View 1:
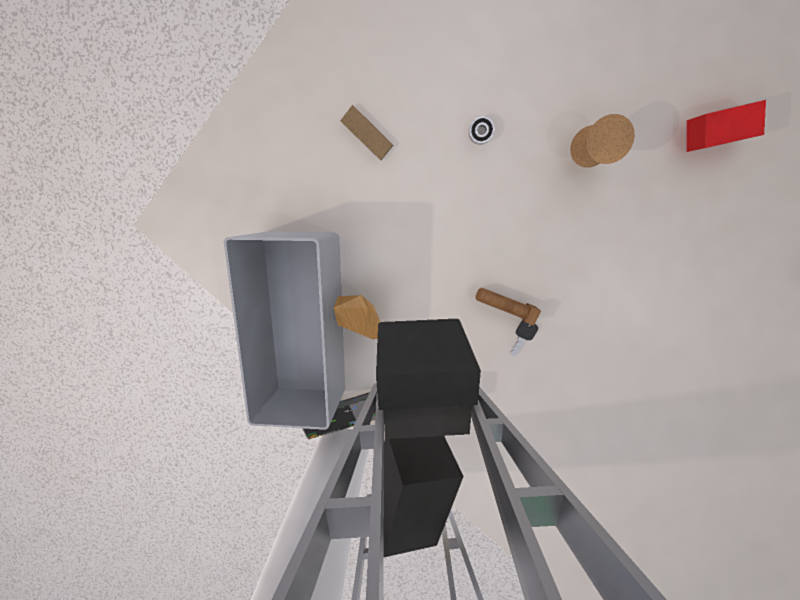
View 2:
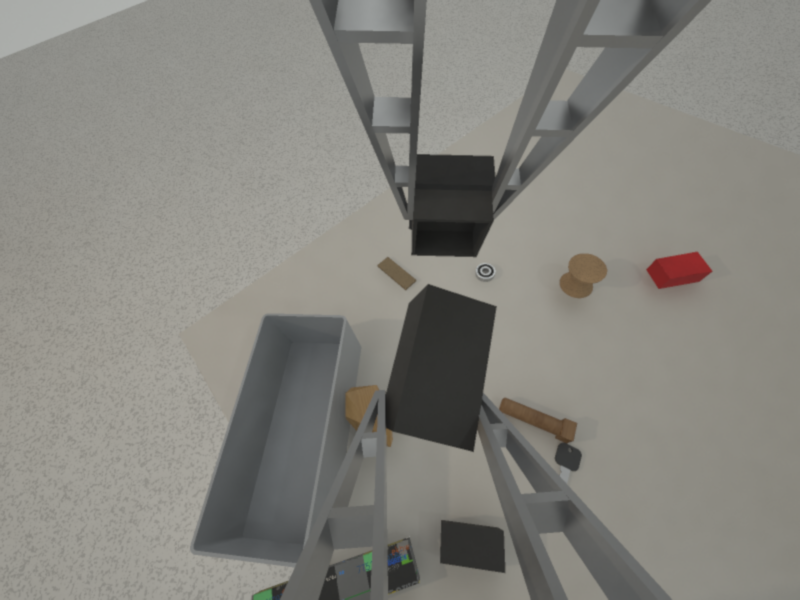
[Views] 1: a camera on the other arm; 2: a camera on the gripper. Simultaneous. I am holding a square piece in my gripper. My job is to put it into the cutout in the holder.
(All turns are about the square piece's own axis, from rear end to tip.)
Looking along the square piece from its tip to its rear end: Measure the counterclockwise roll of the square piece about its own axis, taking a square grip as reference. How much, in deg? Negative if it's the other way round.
13.8
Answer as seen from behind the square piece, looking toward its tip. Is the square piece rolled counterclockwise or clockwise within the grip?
Clockwise
